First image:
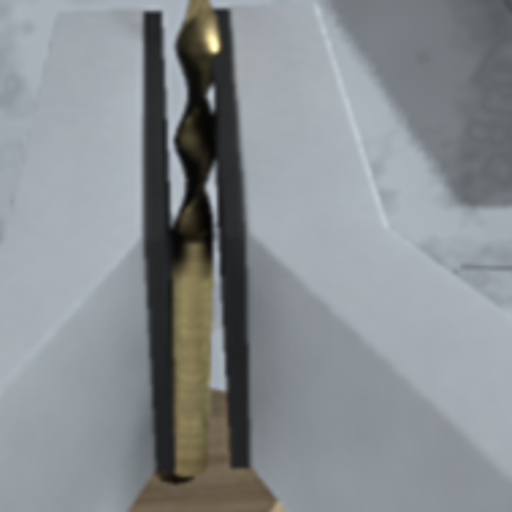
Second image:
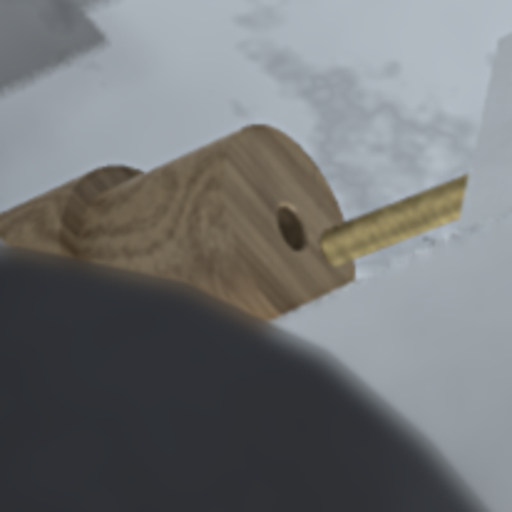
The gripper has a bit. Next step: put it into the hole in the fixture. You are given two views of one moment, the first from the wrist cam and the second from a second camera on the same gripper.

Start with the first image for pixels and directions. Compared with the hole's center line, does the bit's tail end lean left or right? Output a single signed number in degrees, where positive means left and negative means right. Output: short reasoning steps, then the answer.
Leading end at [188, 465]
30 mm back along its center line: [195, 148]
If it were straight, that would be at [174, 150]
The difference has a component of 20.7 px right
At about 14.39 px/mm, that's 20.7 / 14.39 = 1.4 mm
Its tail end leans asin(1.4 / 30) = 3° that way, so its leading end points left
So: -3
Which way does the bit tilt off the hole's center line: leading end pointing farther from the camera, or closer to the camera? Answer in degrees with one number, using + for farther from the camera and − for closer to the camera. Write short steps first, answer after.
If it were straight, the bit would be seen about 44° from end-on
It's seen about 45° from end-on
Its tail end leans 45 - 44 = 1° farther from the camera, so its leading end points closer to the camera
So: -1
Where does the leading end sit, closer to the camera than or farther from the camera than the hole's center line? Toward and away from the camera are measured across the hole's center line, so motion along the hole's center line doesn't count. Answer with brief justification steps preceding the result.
The first image: leading end at [188, 465], hole at [176, 464]
The second image: leading end at [328, 249], hole at [292, 227]
Let g be the gap along the axis, d the offset away from the first image's camera, and s the offset to the right in the first image
s ≈ 0.9 mm
In the first image it looks -0.1 mm out along the axis: 0.7 g + 0.71 d = -0.1
In the second image it looks 2.7 mm across the axis (down is positive): -0.53 d + 0.85 s = 2.7
Solving: g = 3.6 mm, d = -3.7 mm
So: closer
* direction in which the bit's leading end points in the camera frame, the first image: [-0.02, 0.88, 0.48]
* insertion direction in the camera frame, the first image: [0.02, 0.87, 0.49]
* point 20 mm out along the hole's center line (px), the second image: [506, 133]
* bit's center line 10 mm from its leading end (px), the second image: [439, 205]
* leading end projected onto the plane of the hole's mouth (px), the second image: [291, 265]
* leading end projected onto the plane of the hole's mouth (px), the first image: [189, 497]
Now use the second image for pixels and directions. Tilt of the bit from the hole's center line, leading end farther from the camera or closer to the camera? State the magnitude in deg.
closer, 2°
